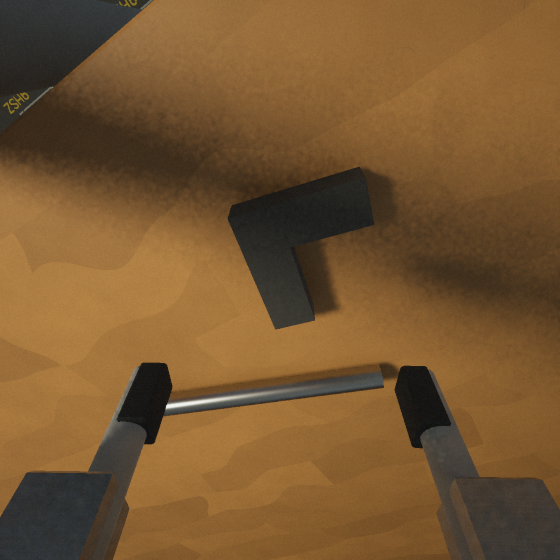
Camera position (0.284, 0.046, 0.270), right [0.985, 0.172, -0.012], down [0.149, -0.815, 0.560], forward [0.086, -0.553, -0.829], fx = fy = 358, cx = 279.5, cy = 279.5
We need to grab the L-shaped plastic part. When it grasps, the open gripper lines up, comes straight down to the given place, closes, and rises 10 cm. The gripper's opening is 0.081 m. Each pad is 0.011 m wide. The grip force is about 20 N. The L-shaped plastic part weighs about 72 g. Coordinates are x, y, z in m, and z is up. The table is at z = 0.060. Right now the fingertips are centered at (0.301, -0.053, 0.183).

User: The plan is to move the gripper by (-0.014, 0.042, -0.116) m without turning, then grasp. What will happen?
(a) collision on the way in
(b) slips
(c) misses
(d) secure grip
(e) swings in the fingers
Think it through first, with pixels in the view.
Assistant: Open fingertips: (201, 160) and (346, 161)
Their height above the table: 0.007 m
Way in: a finger hits the L-shaped plastic part at (364, 179).
Answer: a

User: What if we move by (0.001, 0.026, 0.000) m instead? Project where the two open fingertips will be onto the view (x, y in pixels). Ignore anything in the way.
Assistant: (173, 320) and (428, 323)

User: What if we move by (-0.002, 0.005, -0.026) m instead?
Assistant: (183, 316) and (380, 318)

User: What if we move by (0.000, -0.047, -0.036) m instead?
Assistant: (188, 382) and (346, 384)

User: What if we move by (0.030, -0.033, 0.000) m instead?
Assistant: (244, 437) and (439, 440)

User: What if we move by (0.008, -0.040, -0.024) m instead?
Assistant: (200, 395) and (370, 397)

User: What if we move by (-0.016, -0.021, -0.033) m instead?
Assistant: (154, 346) and (329, 348)
